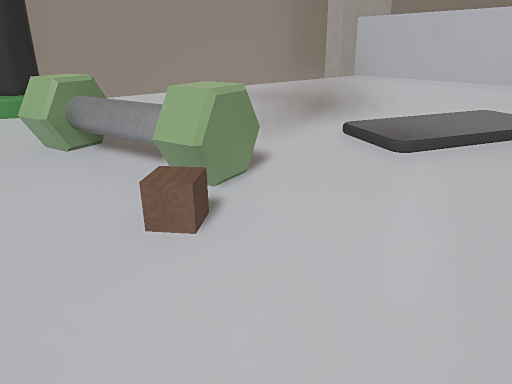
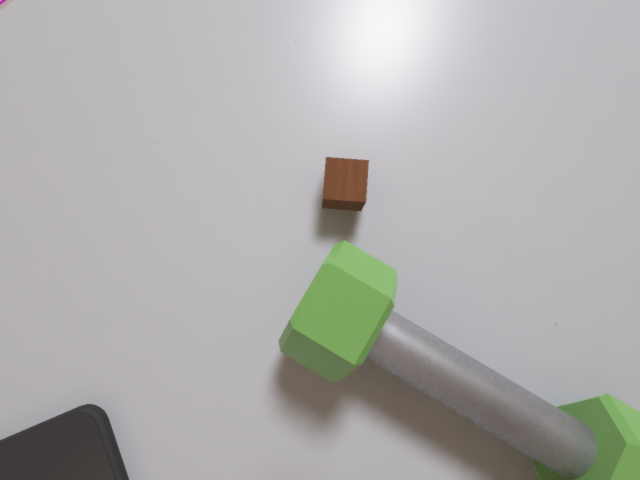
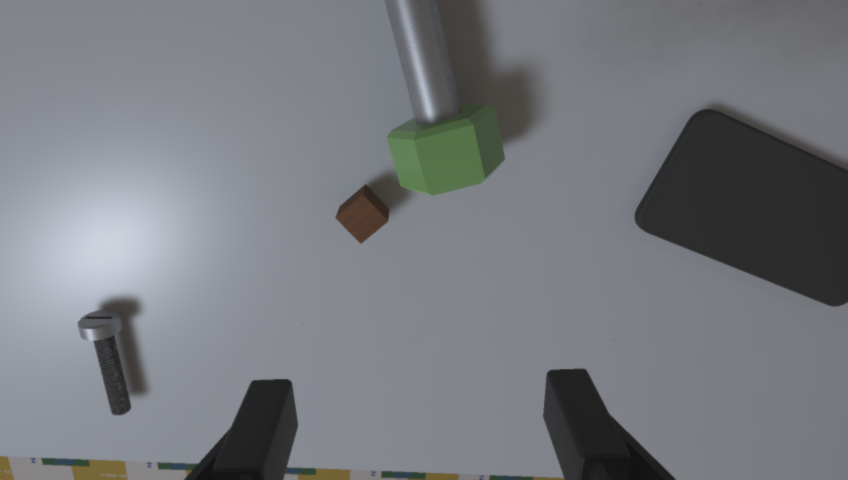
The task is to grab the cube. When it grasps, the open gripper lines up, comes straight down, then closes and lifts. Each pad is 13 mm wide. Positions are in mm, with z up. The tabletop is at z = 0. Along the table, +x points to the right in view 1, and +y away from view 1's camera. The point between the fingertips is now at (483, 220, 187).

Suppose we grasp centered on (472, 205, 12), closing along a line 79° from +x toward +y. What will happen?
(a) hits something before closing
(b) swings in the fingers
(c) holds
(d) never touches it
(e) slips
a
